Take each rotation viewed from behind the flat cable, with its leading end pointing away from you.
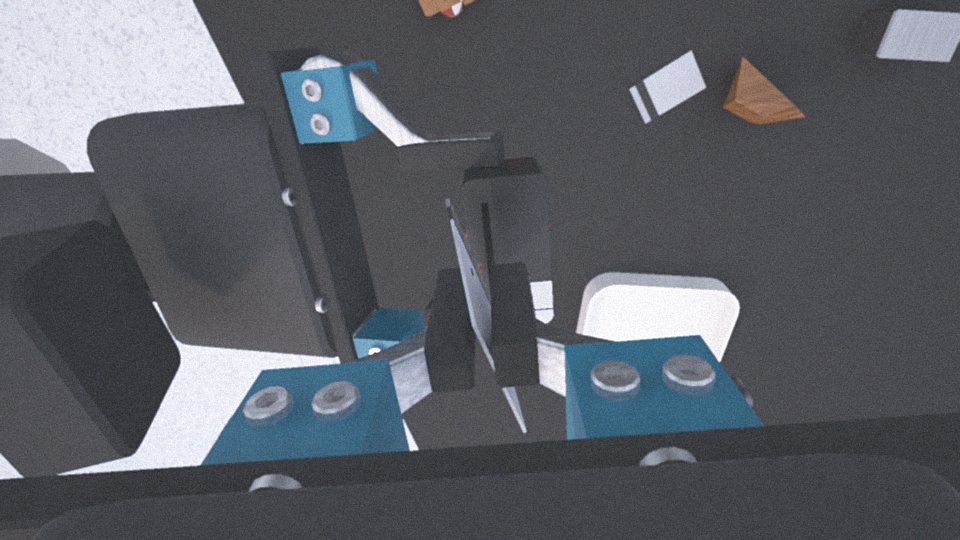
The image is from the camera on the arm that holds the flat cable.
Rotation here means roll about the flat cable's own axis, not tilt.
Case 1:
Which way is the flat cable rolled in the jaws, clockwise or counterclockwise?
counterclockwise
